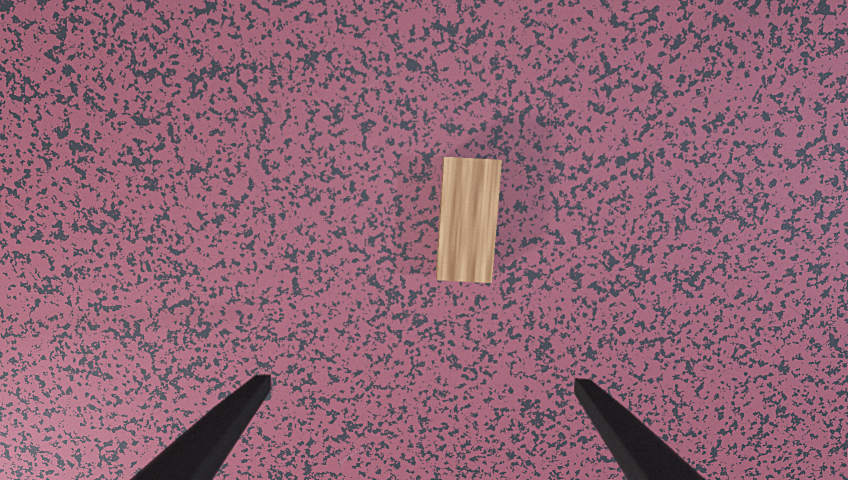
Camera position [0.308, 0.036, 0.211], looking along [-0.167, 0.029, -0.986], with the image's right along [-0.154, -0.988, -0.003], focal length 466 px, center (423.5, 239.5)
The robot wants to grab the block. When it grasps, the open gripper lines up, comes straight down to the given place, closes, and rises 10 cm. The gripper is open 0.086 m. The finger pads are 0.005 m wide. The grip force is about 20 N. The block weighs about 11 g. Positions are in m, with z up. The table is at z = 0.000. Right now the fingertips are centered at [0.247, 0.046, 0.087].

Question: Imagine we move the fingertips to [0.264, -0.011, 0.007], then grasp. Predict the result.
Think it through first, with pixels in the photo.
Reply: Open fingertips: [447, 243] and [641, 245]
Their height above the table: 0.007 m
Way in: a finger hits the block at [448, 241].
Answer: A finger hits the block on the way in.

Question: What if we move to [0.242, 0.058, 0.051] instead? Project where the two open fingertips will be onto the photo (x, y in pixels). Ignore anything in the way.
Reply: [274, 351] and [511, 354]

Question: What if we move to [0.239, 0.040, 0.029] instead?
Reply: [336, 329] and [546, 331]

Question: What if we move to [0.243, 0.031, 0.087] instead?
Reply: [324, 386] and [627, 389]

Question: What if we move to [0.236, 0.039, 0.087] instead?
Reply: [305, 412] and [604, 416]

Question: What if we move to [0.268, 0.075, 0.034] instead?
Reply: [231, 276] and [452, 279]

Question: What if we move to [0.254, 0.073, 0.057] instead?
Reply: [218, 332] and [467, 335]

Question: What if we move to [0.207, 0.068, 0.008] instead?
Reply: [298, 386] and [482, 389]

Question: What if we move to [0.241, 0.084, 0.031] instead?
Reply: [228, 341] and [439, 344]
